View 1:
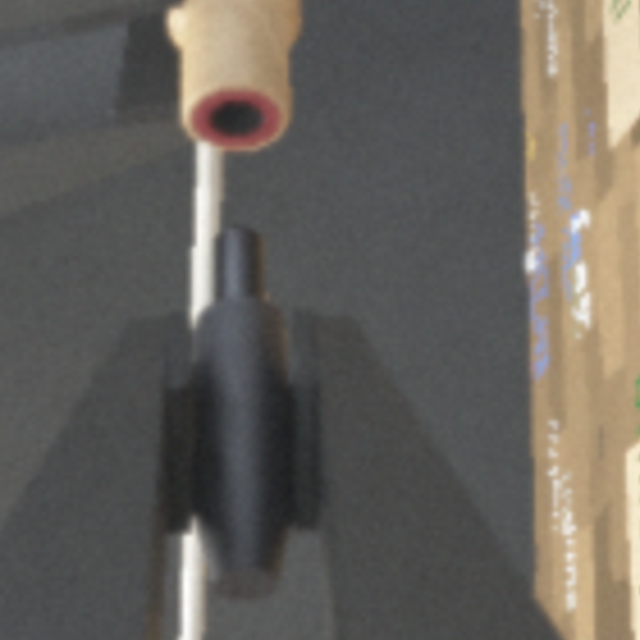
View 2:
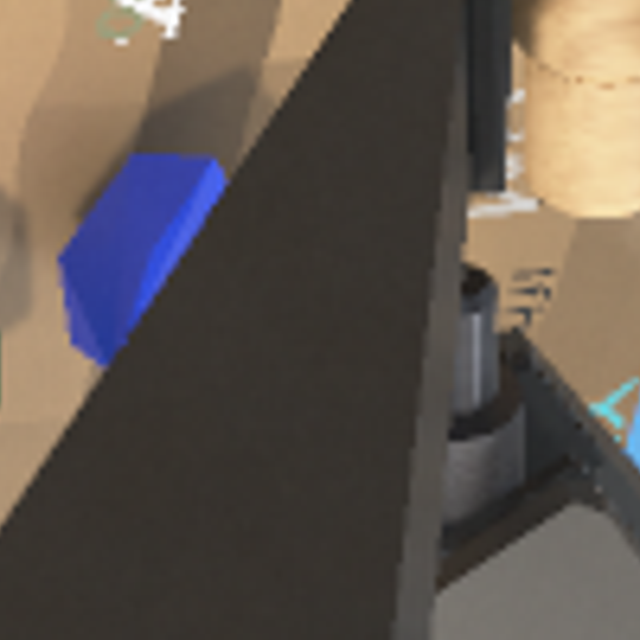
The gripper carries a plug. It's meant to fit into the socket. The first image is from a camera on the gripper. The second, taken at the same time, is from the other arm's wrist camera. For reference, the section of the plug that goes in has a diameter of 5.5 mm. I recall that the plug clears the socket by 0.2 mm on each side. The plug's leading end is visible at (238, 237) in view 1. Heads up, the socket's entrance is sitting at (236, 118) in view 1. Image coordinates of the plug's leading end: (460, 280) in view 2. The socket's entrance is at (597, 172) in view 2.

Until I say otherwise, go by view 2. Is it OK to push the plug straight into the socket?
Not yet. Shift the plug 10 mm right and 3 mm away from the camera. Then guide it straight in.
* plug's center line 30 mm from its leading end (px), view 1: (243, 492)
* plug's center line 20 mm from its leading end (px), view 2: (459, 483)
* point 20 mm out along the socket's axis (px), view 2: (588, 380)
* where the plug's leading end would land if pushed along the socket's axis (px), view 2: (461, 200)
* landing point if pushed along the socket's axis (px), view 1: (237, 182)
